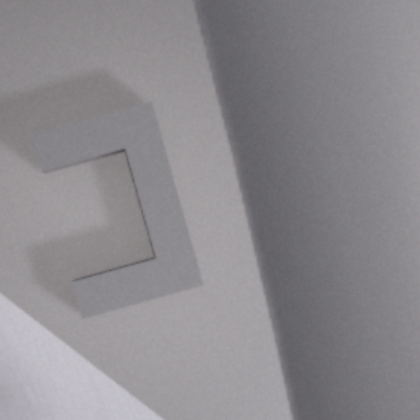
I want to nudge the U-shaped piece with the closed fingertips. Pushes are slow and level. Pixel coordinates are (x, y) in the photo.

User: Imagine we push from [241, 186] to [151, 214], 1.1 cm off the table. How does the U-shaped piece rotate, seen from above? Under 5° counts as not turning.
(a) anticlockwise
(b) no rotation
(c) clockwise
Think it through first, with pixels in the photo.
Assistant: In the photo, it goes mostly left.
The center of mass is at [129, 206].
The push's line passes below the center of mass.
Pushing left, below the center of mass, turns it clockwise.
Answer: c
